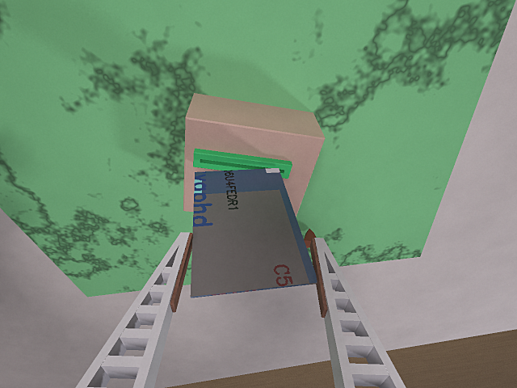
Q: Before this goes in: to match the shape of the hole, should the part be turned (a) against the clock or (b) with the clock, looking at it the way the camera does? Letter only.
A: b
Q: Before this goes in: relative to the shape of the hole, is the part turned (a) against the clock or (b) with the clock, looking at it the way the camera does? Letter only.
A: a
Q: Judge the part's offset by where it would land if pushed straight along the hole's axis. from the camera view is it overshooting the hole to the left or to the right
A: to the left
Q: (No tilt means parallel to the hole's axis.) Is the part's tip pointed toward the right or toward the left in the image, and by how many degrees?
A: Toward the left, 6°
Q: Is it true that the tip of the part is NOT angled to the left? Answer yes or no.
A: no
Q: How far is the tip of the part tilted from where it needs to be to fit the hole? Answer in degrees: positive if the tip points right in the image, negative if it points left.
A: -6°
